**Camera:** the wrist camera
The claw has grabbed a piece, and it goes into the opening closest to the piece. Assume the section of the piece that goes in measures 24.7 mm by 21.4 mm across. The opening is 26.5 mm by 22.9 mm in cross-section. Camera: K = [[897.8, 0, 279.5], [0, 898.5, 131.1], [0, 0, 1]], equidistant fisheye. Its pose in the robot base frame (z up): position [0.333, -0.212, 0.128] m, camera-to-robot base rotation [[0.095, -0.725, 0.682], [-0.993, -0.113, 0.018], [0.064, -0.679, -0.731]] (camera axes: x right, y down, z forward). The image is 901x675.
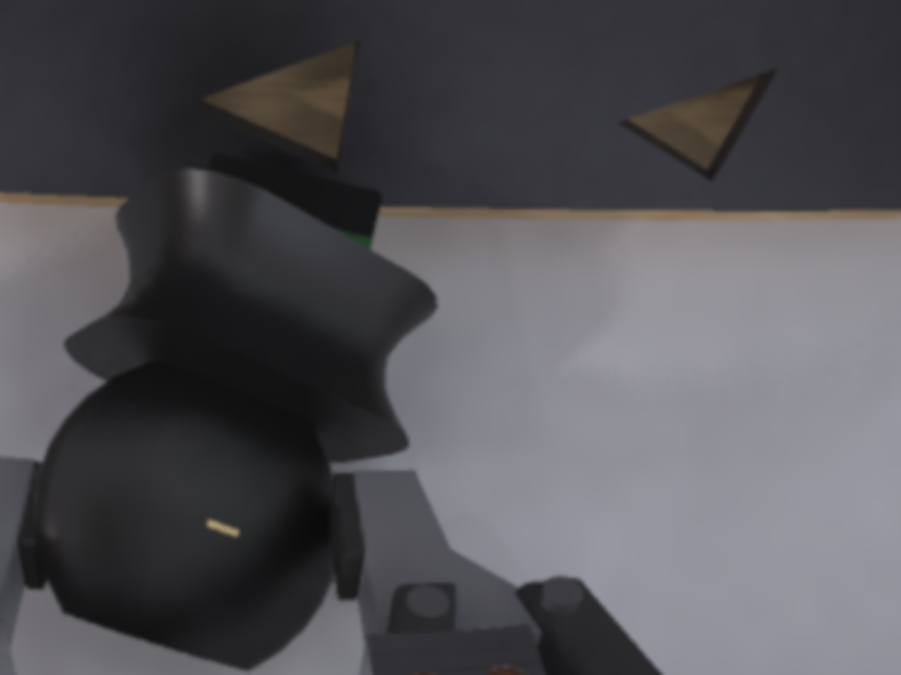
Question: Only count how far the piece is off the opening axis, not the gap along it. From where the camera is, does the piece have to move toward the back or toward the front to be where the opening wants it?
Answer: front
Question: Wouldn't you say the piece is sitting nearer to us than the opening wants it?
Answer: No
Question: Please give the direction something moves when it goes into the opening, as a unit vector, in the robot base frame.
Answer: [0.99, 0.11, 0.00]
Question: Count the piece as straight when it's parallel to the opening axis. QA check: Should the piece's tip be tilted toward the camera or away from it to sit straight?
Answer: The tip should be tilted 7° away from the camera.
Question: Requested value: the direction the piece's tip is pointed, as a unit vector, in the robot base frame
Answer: [0.98, -0.15, 0.14]
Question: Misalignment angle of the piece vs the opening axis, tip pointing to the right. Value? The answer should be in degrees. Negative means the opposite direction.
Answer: +16
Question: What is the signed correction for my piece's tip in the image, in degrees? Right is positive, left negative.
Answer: -16°
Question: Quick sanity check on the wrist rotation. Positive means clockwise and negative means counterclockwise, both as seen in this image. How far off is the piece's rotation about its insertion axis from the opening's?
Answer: 29°
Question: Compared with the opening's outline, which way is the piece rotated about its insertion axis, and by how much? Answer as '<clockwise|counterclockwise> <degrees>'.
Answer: clockwise 29
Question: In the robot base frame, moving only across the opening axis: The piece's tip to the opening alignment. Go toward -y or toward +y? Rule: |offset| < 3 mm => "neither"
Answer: neither
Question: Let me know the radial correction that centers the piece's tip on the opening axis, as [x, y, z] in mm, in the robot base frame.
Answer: [-0.1, 1.2, 13.5]
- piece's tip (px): [295, 196]
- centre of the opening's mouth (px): [293, 109]
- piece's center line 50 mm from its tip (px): [195, 527]
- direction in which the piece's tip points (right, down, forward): [0.25, -0.78, 0.57]
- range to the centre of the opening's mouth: 12.5 cm
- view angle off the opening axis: 46°
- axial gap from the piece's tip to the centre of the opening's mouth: 4.6 mm
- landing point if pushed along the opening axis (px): [294, 172]
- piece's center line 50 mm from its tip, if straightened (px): [304, 529]
